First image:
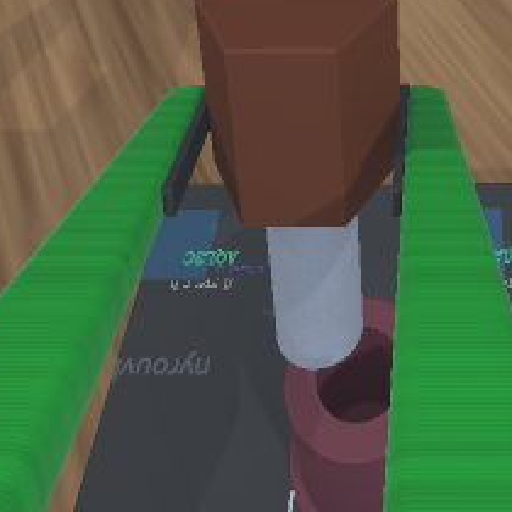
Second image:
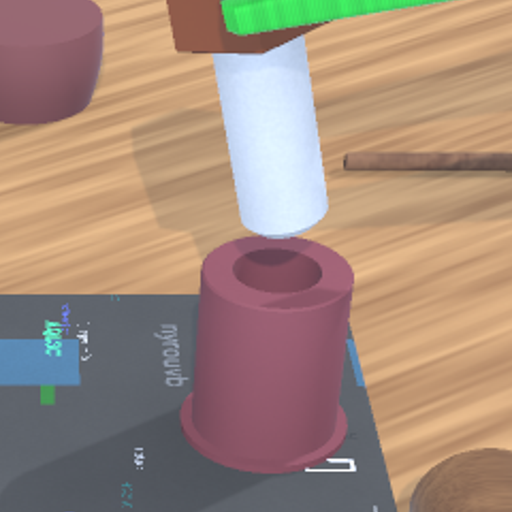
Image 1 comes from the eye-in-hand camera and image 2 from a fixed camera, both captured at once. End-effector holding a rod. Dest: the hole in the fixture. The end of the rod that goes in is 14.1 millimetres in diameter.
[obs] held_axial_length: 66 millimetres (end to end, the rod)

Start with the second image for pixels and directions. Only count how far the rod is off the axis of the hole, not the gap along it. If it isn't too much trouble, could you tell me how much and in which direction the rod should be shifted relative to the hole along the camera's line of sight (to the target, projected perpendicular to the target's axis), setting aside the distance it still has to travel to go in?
5.7 mm away from the camera
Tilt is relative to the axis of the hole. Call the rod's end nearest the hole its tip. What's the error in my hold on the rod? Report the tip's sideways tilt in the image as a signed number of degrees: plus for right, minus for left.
12.4°
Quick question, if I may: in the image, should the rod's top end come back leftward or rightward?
It should come back 12.4° rightward.
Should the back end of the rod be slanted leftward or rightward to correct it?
It should be slanted rightward.
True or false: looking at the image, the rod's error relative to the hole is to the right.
True
